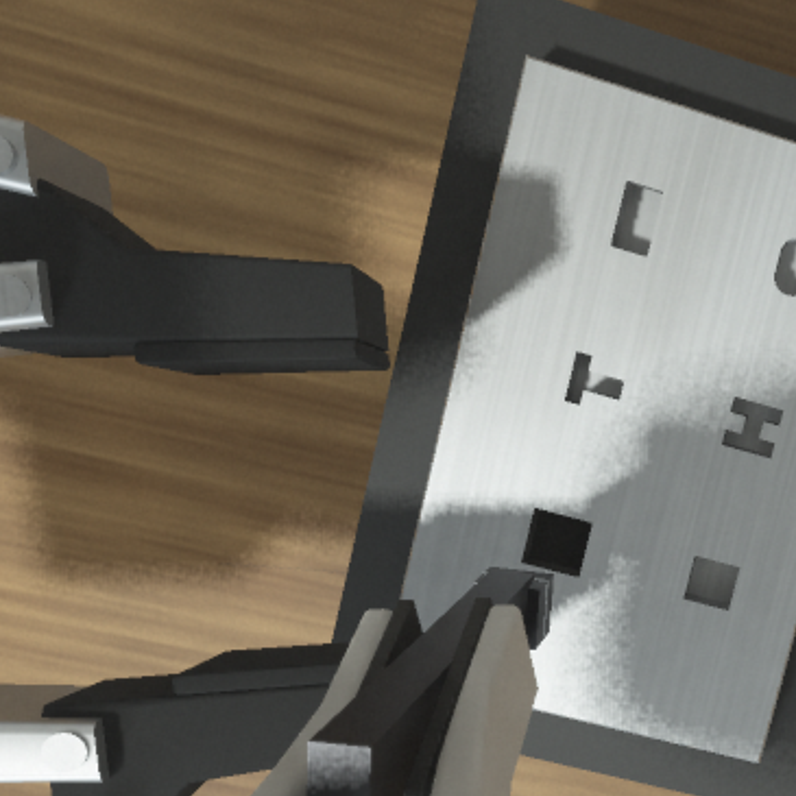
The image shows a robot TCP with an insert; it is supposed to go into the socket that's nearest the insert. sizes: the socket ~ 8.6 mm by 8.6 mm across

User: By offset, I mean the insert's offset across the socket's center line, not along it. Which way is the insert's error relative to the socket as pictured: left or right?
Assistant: Left

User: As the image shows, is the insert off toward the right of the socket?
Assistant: No

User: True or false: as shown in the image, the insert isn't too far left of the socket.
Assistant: False

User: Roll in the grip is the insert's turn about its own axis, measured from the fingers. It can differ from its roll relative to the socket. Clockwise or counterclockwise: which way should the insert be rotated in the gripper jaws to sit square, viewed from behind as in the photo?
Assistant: Counterclockwise

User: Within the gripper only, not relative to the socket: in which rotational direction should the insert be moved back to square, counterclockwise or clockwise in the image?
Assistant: Counterclockwise

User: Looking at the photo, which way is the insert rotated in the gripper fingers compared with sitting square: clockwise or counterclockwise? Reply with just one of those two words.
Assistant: clockwise

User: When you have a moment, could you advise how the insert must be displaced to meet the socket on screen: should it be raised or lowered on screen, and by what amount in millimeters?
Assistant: Raised, 5 mm

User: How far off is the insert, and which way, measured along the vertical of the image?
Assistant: 5 mm toward the bottom

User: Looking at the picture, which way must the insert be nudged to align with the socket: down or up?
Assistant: Up

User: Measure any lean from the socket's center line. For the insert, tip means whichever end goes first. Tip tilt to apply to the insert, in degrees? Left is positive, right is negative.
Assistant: +2°

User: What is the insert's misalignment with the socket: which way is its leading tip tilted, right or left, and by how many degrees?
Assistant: Right, 2 degrees

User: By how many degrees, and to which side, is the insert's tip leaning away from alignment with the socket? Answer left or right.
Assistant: 2 degrees, right

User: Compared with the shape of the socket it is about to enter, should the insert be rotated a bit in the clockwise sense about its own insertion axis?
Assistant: Yes

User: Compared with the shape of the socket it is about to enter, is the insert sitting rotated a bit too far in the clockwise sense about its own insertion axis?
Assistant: No

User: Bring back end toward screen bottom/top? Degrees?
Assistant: Toward screen top, 6°

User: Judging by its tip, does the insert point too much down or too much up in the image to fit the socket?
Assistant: up
